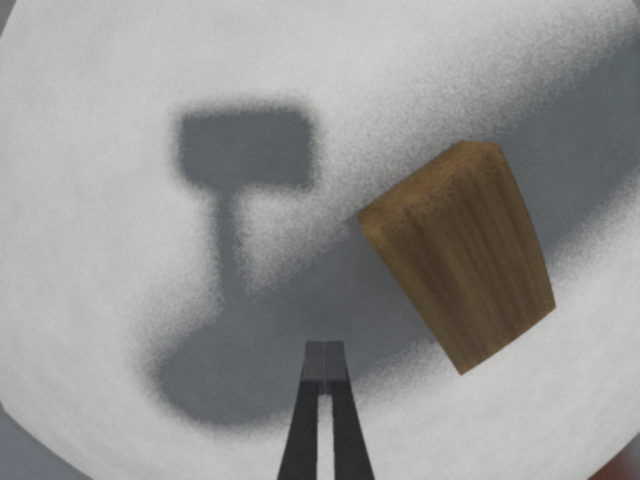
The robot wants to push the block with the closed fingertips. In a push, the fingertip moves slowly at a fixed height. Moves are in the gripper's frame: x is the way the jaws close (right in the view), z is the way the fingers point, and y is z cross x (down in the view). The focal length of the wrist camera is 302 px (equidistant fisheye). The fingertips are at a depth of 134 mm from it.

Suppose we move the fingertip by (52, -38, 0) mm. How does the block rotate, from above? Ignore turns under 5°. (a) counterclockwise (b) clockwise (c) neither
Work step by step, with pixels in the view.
The push goes from (324, 348) to (445, 271).
In the view, it goes mostly right.
The center of mass is at (468, 264). Projected to the push's height, it's at (464, 260).
The push's line passes through the center of mass.
Pushing right, through the center of mass, slides it with almost no turn.
Answer: c

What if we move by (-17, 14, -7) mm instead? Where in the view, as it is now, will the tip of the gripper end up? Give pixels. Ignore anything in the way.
(288, 380)
